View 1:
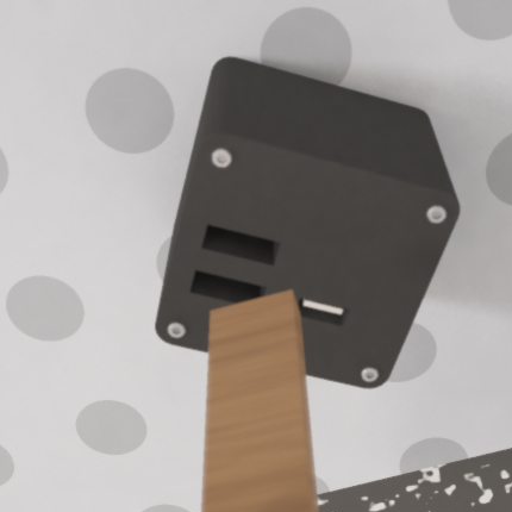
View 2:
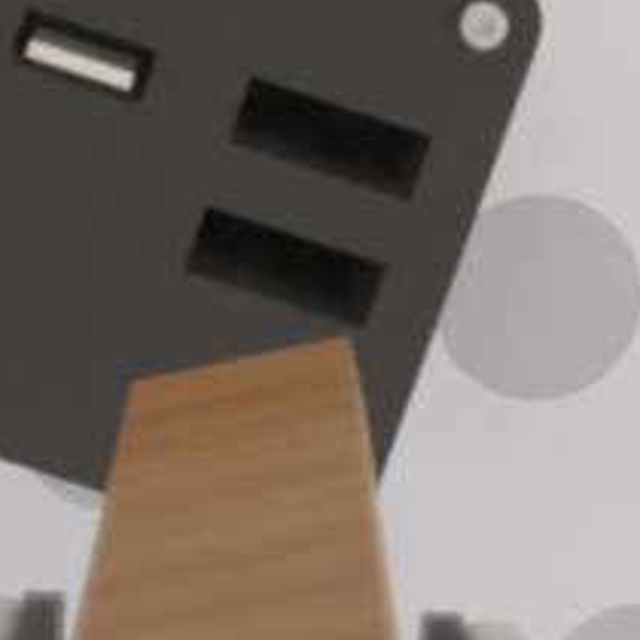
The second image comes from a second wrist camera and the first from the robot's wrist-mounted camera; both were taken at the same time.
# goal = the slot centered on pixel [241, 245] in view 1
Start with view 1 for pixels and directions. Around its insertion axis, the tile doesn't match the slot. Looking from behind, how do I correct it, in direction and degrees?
Clockwise by 32°
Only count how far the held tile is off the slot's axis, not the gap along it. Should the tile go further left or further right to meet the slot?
left
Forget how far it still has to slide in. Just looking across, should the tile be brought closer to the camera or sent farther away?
farther away
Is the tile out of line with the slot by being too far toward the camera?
Yes
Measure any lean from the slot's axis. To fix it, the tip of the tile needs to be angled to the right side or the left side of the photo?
It needs to be angled to the right side.
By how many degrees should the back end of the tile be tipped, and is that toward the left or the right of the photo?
2°, toward the left.
